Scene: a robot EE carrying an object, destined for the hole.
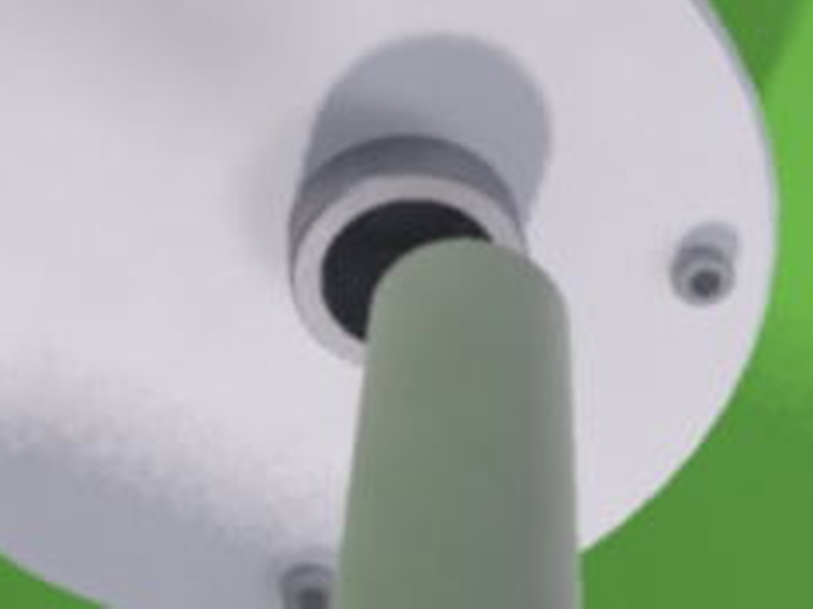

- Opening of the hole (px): (410,277)
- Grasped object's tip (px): (470,324)
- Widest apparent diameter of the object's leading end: 201 px
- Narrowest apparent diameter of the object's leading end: 166 px
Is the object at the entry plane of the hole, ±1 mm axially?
No
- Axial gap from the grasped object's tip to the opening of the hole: 16.9 mm
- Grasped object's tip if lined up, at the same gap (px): (432,394)
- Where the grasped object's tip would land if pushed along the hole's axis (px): (444,212)
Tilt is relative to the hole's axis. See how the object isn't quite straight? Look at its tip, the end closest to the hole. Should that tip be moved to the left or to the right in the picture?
Left
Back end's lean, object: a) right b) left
b
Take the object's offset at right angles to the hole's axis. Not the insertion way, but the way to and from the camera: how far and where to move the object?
6.4 mm farther from the camera
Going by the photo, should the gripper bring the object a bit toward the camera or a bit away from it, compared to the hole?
A bit away from the camera, 6.4 mm.
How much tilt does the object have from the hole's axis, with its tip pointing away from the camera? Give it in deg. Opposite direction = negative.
2
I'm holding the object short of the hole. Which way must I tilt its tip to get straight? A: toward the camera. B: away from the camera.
A
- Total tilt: 10 degrees
